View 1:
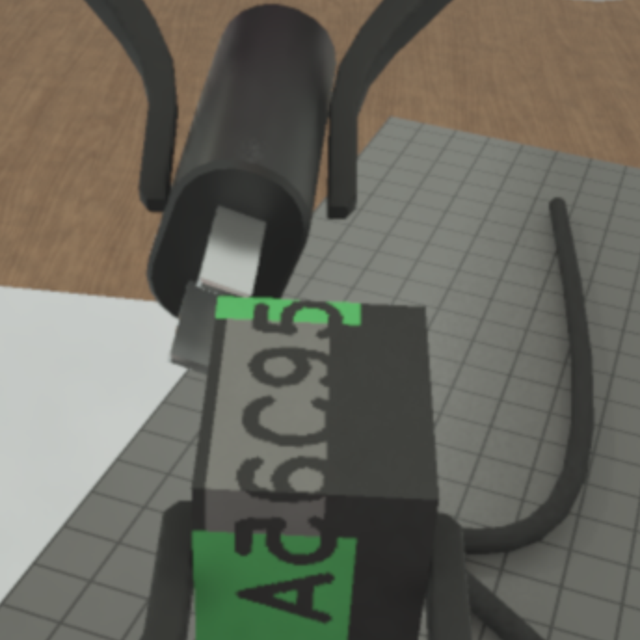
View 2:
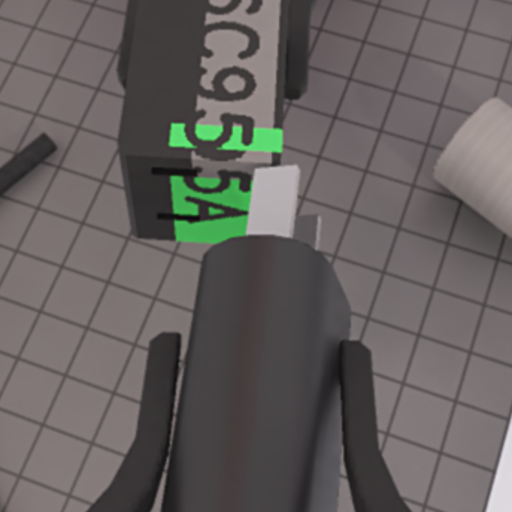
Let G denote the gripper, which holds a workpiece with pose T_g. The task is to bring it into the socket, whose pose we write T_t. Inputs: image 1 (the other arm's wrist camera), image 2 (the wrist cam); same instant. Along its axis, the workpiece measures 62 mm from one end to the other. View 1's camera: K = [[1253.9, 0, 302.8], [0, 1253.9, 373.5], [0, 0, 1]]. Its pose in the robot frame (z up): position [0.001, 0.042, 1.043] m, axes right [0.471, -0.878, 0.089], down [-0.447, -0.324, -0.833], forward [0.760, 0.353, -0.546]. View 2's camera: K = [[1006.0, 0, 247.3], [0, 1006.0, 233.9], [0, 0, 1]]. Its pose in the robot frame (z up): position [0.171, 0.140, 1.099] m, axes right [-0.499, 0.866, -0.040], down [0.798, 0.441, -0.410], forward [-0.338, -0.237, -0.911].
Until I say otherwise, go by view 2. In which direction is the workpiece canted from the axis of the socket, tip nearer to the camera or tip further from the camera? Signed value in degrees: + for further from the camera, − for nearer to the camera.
1
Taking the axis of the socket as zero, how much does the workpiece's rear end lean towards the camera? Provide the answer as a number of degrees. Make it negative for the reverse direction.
1
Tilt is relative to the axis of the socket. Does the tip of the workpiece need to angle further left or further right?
Further left
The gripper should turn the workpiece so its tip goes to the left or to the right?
So the tip goes to the left.
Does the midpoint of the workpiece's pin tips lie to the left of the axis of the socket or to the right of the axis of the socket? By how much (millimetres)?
Right, 17 mm
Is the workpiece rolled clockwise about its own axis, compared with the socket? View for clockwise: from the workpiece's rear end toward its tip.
No
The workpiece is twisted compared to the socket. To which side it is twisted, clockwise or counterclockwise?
Counterclockwise
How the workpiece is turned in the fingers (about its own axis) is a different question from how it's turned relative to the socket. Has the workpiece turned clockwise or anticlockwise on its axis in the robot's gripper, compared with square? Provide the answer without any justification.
Anticlockwise
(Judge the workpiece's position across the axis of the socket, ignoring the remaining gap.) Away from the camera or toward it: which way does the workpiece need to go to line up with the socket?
away
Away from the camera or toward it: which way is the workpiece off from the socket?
toward
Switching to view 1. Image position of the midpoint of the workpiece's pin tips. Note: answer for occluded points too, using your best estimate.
(207, 331)
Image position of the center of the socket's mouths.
(348, 371)
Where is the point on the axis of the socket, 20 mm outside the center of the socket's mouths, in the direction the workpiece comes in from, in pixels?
(348, 275)
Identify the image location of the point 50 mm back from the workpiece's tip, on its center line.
(257, 122)
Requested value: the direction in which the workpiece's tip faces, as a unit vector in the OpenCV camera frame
[-0.09, 0.65, -0.75]
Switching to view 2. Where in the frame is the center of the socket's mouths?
(176, 195)
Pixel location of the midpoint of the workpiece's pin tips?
(289, 192)
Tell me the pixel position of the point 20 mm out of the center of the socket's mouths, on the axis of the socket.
(163, 312)
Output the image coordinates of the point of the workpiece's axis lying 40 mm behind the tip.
(259, 448)
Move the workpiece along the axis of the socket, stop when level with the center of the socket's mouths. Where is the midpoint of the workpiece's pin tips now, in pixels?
(289, 186)
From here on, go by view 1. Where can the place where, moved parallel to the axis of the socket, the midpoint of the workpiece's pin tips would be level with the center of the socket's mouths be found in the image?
(206, 337)
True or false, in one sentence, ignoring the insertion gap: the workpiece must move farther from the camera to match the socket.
True, it must move farther from the camera.
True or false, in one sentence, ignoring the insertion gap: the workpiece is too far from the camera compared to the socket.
False, it is not too far from the camera.
